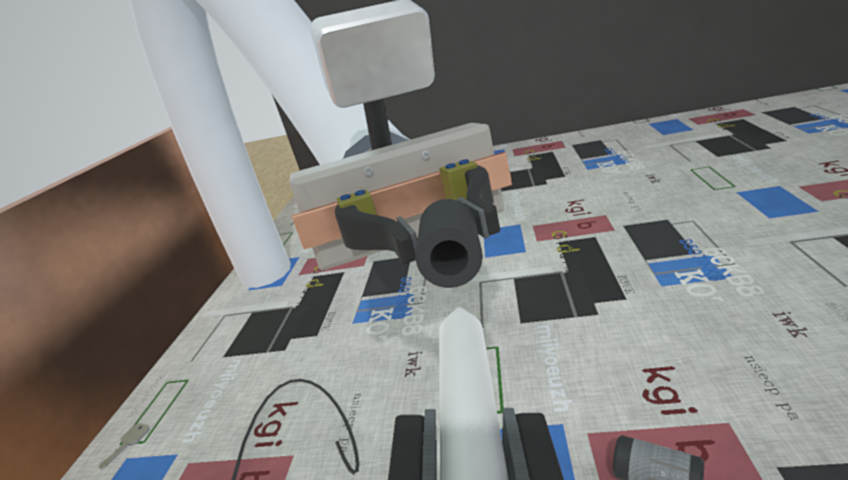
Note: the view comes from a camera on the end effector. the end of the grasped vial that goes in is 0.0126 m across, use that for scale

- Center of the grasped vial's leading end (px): (459, 312)
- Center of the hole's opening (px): (449, 258)
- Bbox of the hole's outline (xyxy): [430, 240, 468, 275]
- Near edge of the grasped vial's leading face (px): (458, 307)
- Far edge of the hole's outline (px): (450, 275)
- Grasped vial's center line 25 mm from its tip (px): (463, 359)
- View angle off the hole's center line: 23°
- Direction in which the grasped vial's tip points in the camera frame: [0.01, -0.35, 0.94]
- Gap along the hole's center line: 29.2 mm
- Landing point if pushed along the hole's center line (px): (455, 272)

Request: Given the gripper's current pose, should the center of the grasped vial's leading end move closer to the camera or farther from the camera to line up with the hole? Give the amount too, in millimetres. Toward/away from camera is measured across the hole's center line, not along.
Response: 6.2 mm closer

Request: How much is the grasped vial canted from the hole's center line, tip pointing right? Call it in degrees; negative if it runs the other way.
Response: 0

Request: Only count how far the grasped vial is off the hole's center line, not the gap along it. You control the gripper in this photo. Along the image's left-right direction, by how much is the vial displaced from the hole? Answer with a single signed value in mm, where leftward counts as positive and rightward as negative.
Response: -2.1 mm

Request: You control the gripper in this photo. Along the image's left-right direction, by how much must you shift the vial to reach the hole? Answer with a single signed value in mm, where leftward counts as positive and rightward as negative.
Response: +2.1 mm
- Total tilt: 0°
